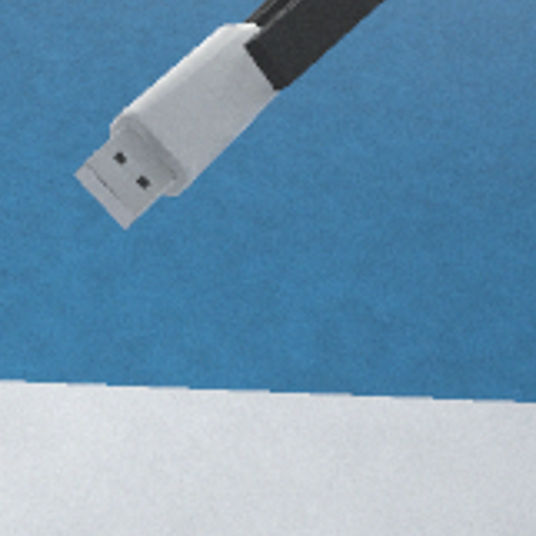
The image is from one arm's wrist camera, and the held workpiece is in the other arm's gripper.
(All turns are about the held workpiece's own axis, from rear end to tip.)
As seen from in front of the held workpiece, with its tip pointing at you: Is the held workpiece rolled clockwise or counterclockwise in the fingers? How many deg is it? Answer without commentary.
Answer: Counterclockwise, 12°

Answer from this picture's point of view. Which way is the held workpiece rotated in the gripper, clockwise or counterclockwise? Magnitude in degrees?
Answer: Counterclockwise, 12°

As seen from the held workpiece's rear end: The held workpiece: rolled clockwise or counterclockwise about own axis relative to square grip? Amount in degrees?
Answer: Clockwise, 12°

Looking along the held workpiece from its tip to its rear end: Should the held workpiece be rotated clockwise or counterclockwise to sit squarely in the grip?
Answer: Clockwise
